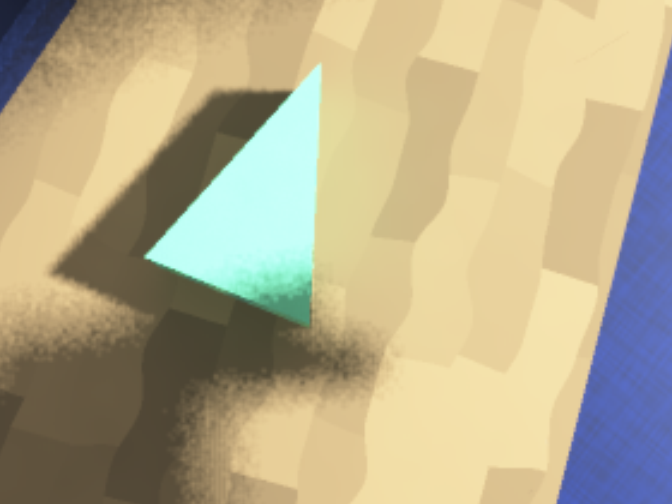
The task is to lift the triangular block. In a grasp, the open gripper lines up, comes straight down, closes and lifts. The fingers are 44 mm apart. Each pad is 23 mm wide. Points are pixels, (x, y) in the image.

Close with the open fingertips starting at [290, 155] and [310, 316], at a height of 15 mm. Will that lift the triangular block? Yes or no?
No
